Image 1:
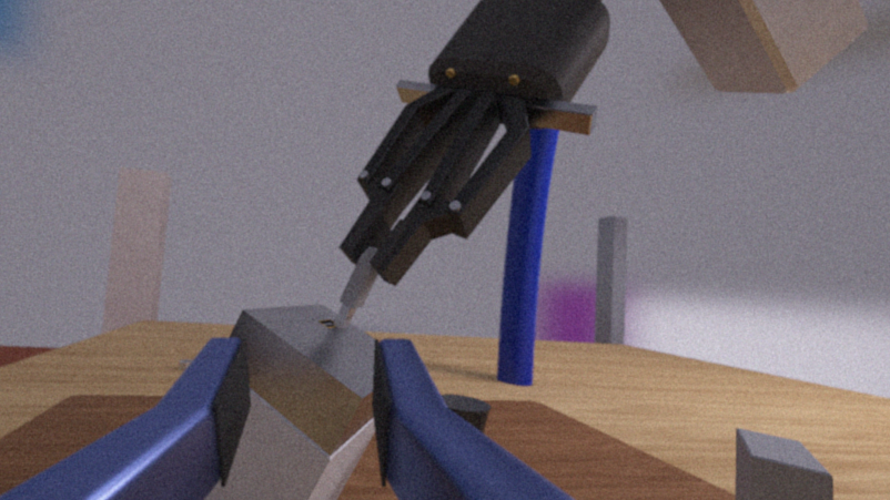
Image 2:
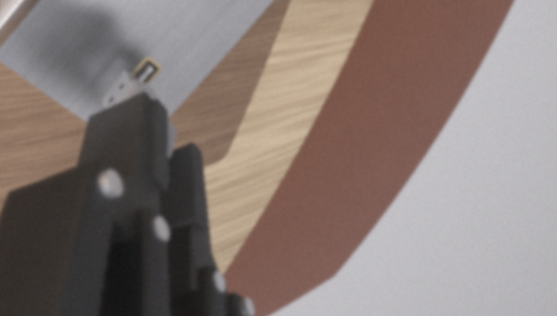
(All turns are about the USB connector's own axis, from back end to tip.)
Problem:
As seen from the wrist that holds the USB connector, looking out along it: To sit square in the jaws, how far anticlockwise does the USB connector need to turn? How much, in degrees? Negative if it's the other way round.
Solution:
-19

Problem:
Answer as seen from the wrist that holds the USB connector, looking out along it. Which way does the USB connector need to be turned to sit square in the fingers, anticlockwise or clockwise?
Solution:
clockwise

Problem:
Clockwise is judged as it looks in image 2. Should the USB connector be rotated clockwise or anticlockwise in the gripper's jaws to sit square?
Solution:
clockwise
